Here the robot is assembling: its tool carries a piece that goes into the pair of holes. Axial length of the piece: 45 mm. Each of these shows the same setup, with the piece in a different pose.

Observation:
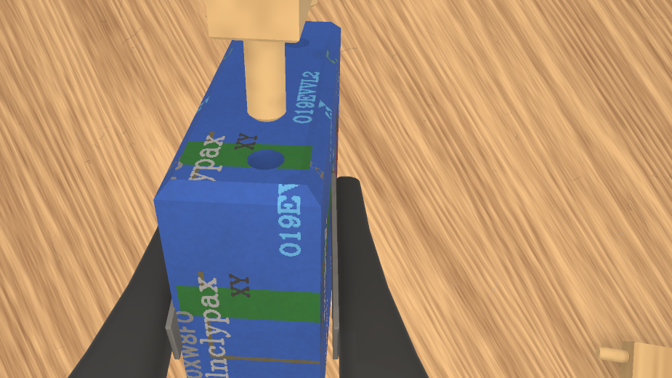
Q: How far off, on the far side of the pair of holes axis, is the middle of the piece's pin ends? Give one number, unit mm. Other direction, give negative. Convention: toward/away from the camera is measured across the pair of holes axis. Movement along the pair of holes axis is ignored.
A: -4.7
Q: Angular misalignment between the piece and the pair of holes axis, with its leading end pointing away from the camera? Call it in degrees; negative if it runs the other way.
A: -1
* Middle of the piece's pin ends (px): [289, 49]
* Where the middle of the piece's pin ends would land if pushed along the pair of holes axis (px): [290, 104]

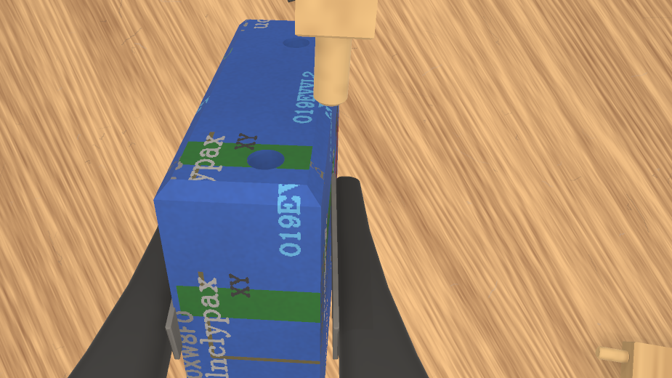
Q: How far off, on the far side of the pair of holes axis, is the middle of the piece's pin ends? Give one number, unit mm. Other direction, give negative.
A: 5.1
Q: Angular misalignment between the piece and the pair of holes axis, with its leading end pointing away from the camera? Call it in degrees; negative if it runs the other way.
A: 2
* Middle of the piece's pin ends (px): [331, 37]
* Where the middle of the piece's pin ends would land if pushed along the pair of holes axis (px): [331, 77]

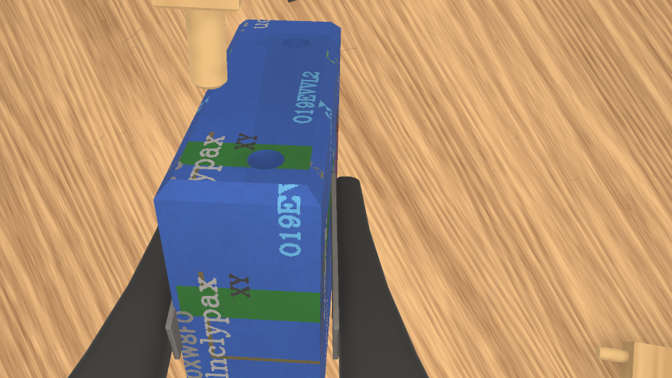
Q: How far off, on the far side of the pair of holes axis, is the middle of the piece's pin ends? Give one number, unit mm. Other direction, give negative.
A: 2.0
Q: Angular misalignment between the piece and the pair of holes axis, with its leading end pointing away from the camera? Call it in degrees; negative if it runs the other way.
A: 0
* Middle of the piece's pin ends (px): [227, 24]
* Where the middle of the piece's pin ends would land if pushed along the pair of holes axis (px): [233, 87]

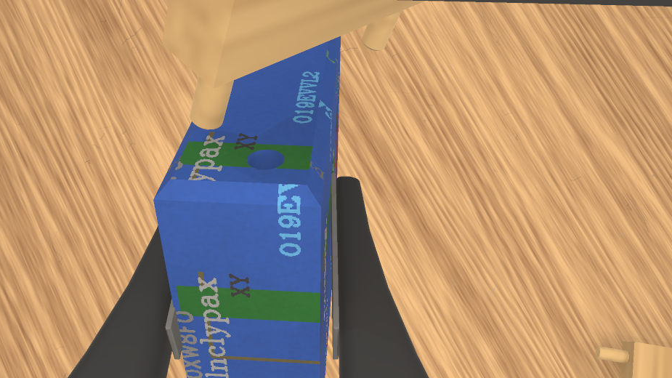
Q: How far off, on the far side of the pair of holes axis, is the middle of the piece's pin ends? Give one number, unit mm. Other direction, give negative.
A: 1.5
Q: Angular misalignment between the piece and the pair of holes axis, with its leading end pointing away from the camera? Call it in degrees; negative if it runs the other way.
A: 12
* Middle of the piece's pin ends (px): [300, 77]
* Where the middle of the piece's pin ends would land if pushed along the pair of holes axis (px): [300, 87]

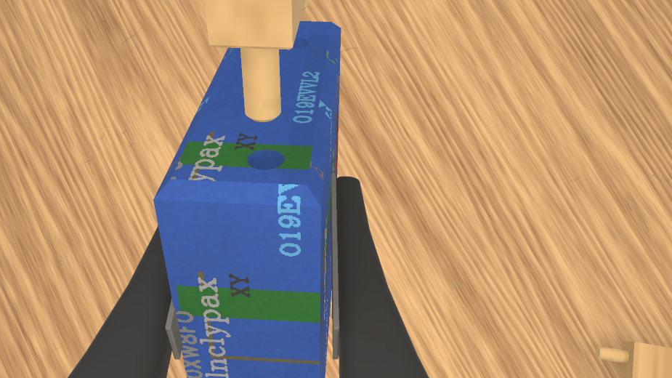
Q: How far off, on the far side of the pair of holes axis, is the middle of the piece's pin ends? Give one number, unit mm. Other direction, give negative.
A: 0.0
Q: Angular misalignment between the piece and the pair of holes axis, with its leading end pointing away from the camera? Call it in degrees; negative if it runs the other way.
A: 0
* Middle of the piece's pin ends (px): [282, 52]
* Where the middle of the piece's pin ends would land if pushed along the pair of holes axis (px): [283, 91]

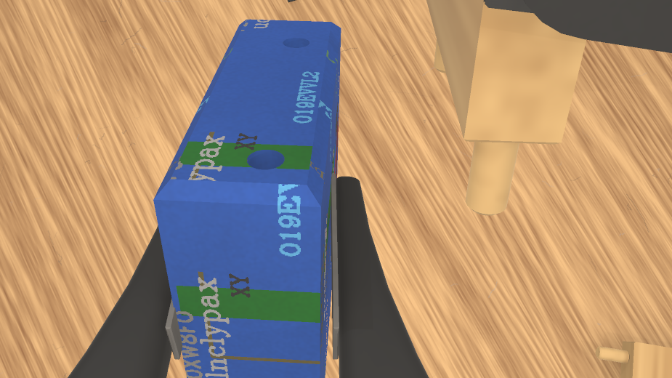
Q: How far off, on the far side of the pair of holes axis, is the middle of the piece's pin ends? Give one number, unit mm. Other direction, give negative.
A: -11.6
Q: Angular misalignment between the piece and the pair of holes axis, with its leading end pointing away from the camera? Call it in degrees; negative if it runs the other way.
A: -2
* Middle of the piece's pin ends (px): [462, 124]
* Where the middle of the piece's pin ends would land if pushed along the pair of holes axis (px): [460, 134]

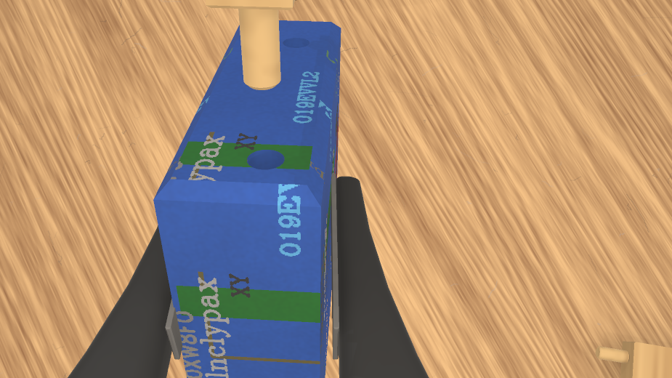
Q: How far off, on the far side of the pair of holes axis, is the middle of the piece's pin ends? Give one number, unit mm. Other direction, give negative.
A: 0.1
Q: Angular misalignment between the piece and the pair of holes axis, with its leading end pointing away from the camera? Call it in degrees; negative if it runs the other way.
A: 0
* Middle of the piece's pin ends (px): [282, 25]
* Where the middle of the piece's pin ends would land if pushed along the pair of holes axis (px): [284, 90]

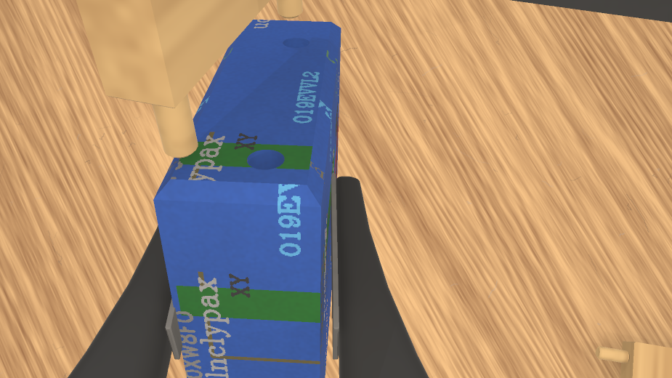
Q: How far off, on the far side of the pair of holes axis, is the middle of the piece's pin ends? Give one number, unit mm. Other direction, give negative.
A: 1.0
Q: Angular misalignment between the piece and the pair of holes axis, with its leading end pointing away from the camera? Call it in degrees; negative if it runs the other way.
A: 7
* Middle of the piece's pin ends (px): [243, 72]
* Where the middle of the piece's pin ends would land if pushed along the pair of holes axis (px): [245, 89]
